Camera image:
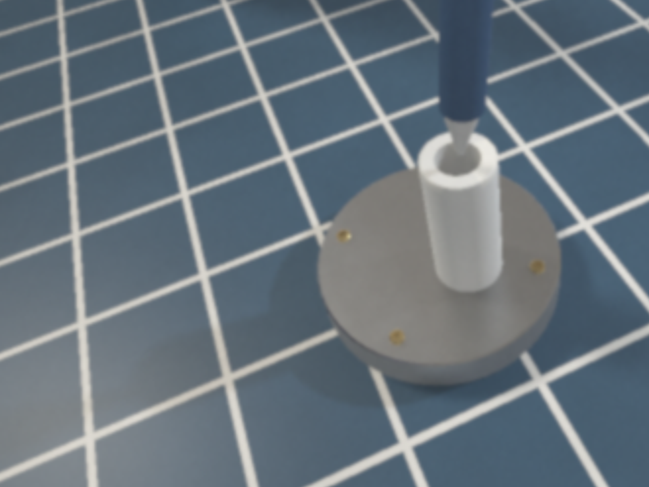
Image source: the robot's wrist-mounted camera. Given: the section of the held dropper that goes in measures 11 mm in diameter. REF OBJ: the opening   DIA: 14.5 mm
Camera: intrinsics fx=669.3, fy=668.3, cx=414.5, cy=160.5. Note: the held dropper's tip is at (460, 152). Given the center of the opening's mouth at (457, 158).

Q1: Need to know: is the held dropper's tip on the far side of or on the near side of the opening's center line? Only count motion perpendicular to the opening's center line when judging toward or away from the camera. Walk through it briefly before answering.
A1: Bottom at (460, 152), opening at (457, 158)
Gap along the axis ≈ 5.0 mm
Pushed straight in, it lands at (461, 164)
Its miss has a component of 6.3 px to the near side
Scale that way ≈ 2.44 px/mm
Offset = 6.3 / 2.44 = 2.6 mm
So: near side
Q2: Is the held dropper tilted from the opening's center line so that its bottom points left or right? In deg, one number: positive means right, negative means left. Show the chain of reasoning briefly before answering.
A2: Bottom at (460, 152)
50 mm back along its center line: (465, 10)
If it were straight, that would be at (445, 7)
The difference has a component of 19.4 px right
At about 4.24 px/mm, that's 19.4 / 4.24 = 4.6 mm
Its rear end leans asin(4.6 / 50) = 5° that way, so its bottom points left
So: -5
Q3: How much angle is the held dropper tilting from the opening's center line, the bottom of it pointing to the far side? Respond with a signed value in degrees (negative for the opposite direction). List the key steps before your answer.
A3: If it were straight, the held dropper would be seen about 44° from end-on
It's seen about 42° from end-on
Its rear end leans 44 - 42 = 2° to the near side, so its bottom points to the far side
So: 2
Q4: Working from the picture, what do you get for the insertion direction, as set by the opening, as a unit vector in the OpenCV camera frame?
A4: [0.12, 0.68, 0.72]
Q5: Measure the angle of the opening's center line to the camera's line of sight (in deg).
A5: 43°
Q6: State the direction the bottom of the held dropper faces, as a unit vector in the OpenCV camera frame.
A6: [0.03, 0.66, 0.75]
